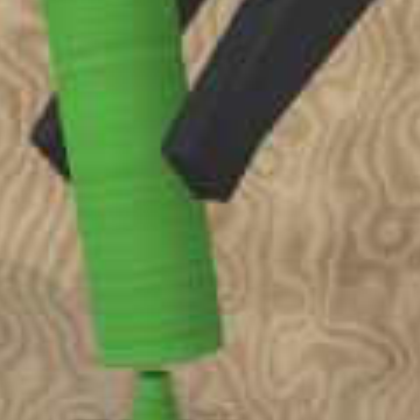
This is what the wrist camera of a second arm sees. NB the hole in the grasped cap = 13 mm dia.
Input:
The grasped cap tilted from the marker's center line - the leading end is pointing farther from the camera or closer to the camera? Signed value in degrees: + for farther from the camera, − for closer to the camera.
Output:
-6

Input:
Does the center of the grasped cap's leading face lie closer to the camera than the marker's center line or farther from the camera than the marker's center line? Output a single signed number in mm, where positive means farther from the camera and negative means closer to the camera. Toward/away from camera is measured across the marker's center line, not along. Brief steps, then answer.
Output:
Leading end at (163, 354), marker at (155, 373)
Gap along the axis ≈ 2.1 mm
Pushed straight on, it lands at (163, 371)
Its miss has a component of 2.5 px farther from the camera
Scale that way ≈ 2.23 px/mm
Offset = 2.5 / 2.23 = 1.1 mm
So: 1.1

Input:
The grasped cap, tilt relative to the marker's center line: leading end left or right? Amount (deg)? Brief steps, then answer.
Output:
Leading end at (163, 354)
30 mm back along its center line: (124, 103)
If it were straight, that would be at (162, 101)
The difference has a component of 38.2 px left
At about 8.63 px/mm, that's 38.2 / 8.63 = 4.4 mm
Its back end leans asin(4.4 / 30) = 8° that way, so its leading end points right
So: Right, 8°
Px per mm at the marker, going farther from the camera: 2.2
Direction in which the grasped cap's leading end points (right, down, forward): [0.15, 0.96, 0.22]
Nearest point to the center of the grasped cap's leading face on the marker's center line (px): (155, 356)
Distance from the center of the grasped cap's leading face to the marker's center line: 1.5 mm
